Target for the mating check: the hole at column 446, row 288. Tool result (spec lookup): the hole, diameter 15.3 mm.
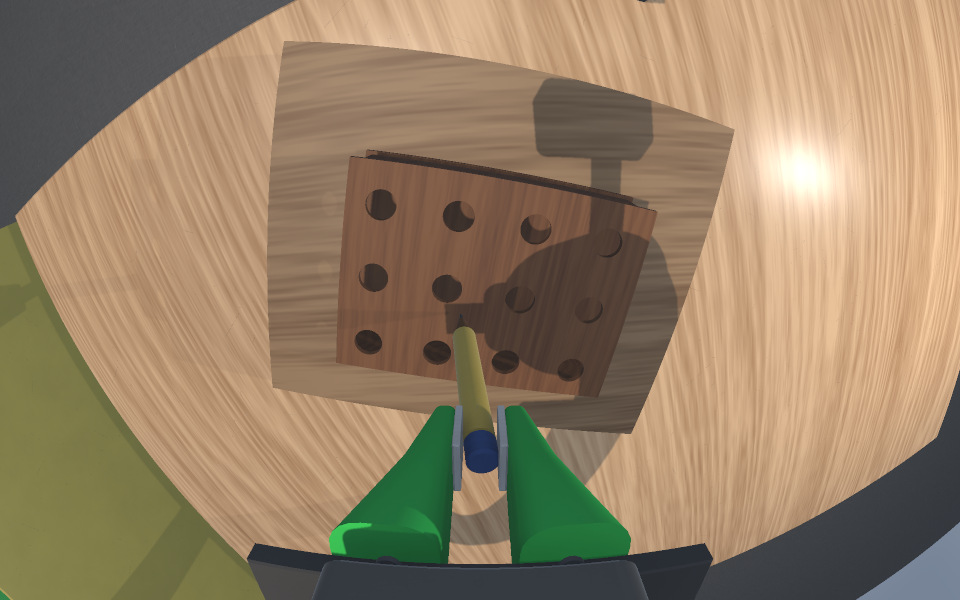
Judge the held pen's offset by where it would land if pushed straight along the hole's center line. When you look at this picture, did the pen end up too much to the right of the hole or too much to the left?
right
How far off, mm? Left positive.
-7.8 mm
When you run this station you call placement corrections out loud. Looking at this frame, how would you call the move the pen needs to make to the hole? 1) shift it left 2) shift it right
1
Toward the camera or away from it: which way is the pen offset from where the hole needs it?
Away
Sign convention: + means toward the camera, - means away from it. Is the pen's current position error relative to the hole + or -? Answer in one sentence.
The error is -.
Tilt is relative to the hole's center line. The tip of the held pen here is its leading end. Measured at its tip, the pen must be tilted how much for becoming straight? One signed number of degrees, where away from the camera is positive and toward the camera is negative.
-2°
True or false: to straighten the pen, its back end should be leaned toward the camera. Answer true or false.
false
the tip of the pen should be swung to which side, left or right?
right
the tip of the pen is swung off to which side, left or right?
left
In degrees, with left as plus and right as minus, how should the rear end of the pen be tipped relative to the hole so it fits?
+4°
